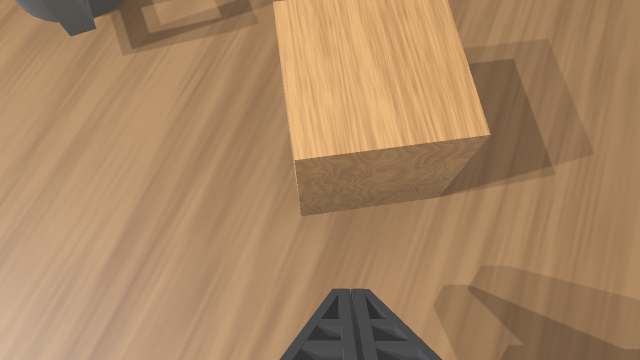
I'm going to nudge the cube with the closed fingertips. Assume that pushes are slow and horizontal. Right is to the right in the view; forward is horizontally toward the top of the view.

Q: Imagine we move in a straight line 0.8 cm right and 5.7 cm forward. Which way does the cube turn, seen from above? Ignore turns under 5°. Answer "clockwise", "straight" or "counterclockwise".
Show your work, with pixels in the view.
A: The push goes from (350, 302) to (370, 128).
In the view, it goes mostly up.
The center of mass is at (365, 110). Projected to the push's height, it's at (372, 77).
The push's line passes through the center of mass.
Pushing up, through the center of mass, slides it with almost no turn.
Answer: straight

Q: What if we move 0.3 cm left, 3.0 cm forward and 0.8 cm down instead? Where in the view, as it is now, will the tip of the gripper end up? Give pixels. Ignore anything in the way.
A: (338, 212)

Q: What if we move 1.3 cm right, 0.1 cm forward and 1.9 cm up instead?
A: (408, 290)

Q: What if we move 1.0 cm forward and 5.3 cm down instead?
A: (340, 289)

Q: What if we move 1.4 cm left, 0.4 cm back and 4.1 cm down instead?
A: (305, 323)

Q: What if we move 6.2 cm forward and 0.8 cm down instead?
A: (344, 127)
